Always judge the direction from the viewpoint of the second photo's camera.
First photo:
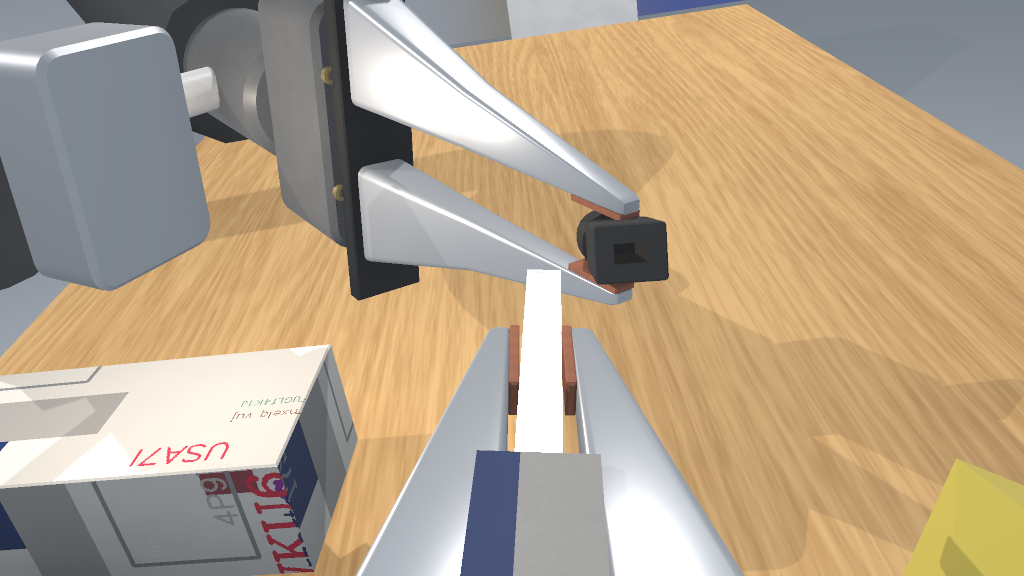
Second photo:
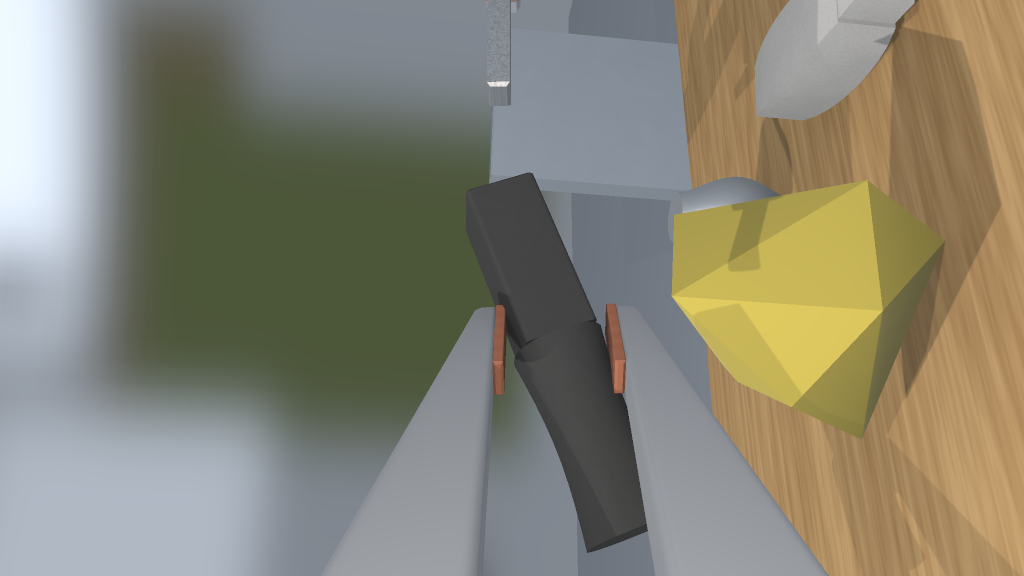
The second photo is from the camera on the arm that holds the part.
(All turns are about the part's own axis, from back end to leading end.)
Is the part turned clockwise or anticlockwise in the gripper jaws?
clockwise
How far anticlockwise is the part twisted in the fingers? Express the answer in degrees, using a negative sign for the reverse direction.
-5
